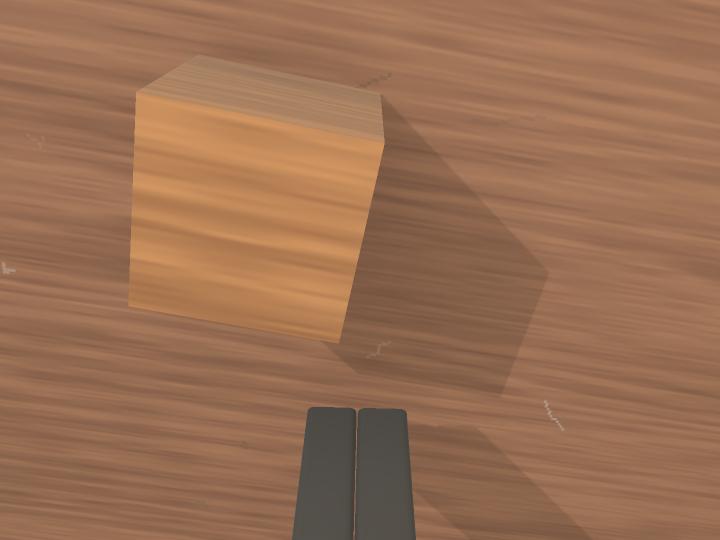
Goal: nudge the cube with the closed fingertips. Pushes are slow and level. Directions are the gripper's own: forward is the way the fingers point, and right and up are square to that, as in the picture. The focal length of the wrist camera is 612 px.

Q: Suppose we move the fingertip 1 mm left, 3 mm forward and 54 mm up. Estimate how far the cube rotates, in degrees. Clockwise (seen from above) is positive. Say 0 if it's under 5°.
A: -45

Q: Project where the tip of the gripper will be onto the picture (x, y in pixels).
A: (358, 184)

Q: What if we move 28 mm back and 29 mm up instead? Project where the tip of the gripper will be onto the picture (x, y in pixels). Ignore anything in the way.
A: (356, 430)

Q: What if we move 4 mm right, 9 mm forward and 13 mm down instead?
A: (373, 442)
